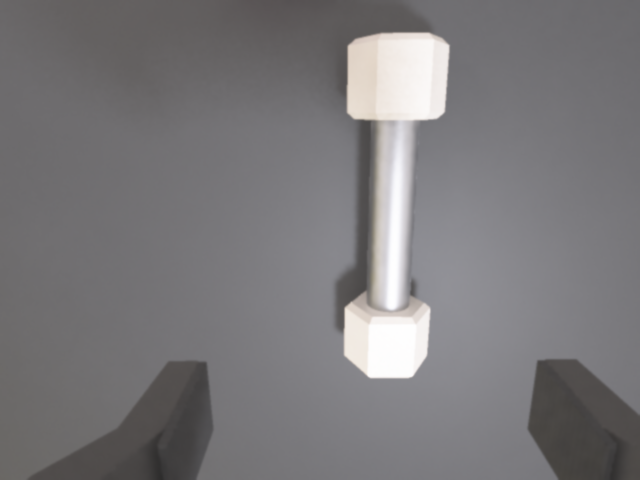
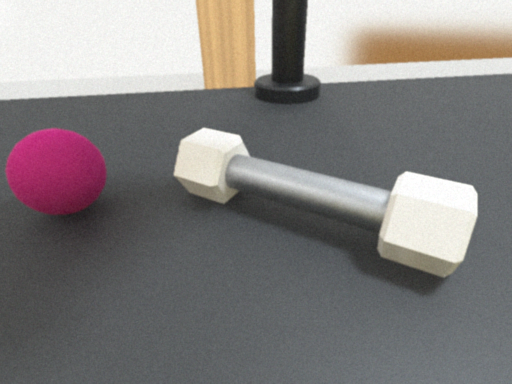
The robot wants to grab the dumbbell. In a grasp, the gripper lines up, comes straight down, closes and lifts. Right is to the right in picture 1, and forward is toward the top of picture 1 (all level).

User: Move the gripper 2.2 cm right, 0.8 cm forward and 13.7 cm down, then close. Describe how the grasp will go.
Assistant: It's held firmly, and lifts cleanly.

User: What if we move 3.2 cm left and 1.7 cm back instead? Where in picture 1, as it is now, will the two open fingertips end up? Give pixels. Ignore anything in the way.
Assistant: (97, 448) and (401, 447)

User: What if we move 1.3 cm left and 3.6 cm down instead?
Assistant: (198, 327) and (443, 325)

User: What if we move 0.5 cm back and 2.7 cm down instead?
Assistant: (233, 356) and (491, 355)

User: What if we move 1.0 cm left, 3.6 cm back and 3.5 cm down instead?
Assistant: (215, 421) and (445, 420)

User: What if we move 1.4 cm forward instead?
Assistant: (206, 346) and (539, 344)

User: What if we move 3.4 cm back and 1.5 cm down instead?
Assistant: (230, 459) and (494, 459)

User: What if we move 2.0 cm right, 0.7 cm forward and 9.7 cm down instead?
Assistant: (306, 251) and (484, 249)

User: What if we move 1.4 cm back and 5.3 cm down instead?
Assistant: (248, 339) and (464, 338)
